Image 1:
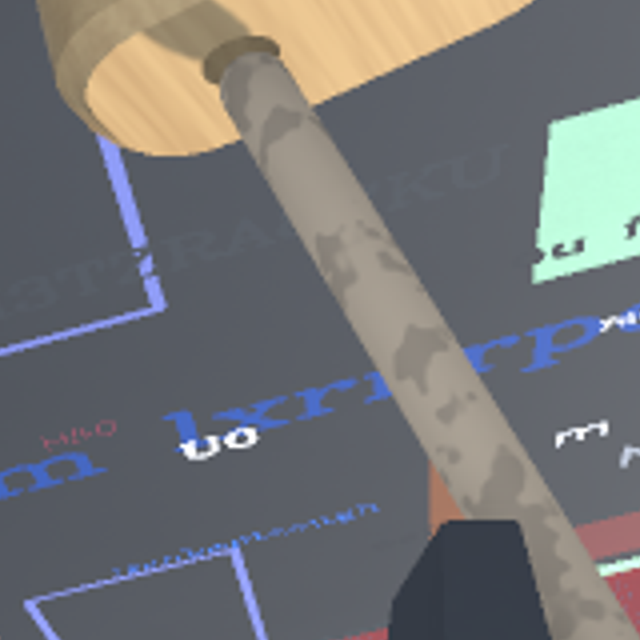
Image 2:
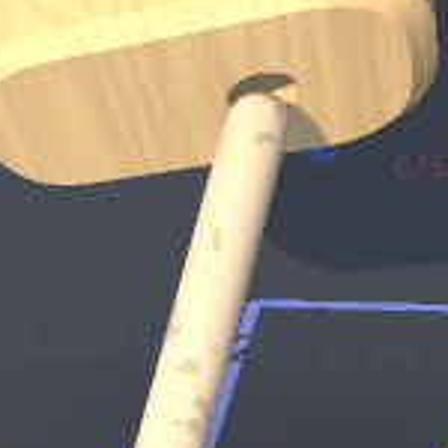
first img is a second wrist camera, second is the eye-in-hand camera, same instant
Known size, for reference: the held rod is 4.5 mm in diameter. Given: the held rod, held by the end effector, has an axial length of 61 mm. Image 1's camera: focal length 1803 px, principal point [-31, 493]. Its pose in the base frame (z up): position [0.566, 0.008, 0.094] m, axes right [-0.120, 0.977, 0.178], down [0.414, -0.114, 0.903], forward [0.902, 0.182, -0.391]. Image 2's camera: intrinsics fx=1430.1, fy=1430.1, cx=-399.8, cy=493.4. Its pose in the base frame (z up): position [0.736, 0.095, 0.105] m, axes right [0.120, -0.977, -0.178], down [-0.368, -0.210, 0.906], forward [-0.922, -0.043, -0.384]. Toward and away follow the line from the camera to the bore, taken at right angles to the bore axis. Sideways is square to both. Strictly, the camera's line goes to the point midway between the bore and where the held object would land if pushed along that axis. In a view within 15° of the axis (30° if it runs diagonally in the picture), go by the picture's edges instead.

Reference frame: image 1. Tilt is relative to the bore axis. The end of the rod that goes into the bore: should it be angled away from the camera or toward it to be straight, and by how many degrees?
Toward the camera, 5°

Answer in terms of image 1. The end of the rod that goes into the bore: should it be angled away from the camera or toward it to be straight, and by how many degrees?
Toward the camera, 5°
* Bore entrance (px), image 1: [240, 61]
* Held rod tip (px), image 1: [241, 64]
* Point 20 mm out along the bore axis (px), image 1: [321, 339]
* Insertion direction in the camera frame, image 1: [-0.18, -0.90, 0.39]
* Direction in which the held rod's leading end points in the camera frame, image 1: [-0.34, -0.80, 0.50]
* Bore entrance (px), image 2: [264, 95]
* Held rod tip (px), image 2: [263, 97]
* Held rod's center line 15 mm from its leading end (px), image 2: [216, 274]
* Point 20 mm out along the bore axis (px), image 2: [264, 326]
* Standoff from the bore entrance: 0.2 mm
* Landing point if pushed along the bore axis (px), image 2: [263, 95]
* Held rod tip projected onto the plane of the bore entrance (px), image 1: [240, 61]

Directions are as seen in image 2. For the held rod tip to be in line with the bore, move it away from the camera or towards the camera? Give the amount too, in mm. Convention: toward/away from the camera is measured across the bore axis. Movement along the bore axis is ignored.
0.0 mm
